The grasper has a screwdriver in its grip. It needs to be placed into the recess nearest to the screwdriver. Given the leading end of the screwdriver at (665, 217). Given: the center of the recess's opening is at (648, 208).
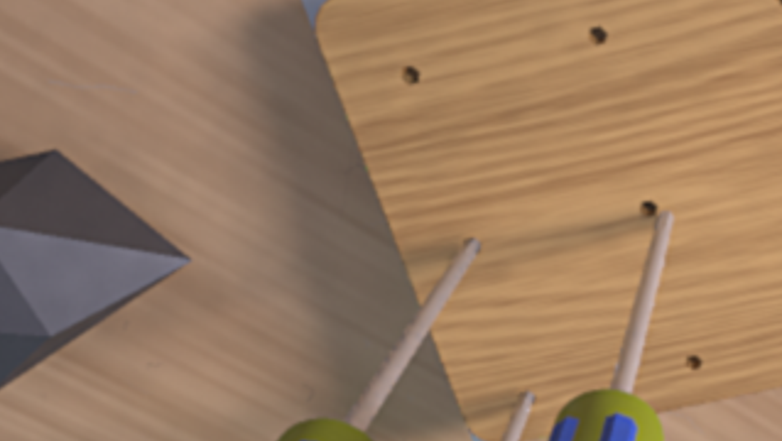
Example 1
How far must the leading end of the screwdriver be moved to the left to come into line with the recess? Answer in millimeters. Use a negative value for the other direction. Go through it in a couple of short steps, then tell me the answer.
Tip at (665, 217), recess at (648, 208)
Gap along the axis ≈ 1.1 mm
Pushed straight in, it lands at (666, 215)
Its miss has a component of 19.1 px to the right
Scale that way ≈ 5.35 px/mm
Offset = 19.1 / 5.35 = 3.6 mm
So: 3.6
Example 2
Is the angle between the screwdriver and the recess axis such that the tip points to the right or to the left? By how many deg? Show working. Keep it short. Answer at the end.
Tip at (665, 217)
50 mm back along its center line: (636, 330)
If it were straight, that would be at (636, 330)
The difference has a component of 0.0 px to the right
At about 6.72 px/mm, that's 0.0 / 6.72 = 0.0 mm
Its back end leans asin(0.0 / 50) = 0° that way
So: 0°
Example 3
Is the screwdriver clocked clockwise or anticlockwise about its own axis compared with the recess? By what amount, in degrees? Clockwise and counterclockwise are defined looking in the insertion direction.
Can't tell exactly from this view: probably between 32° clockwise and 7° anticlockwise. A closer look or another angle would help.
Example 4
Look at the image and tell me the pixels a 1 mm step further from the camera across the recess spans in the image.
4.9
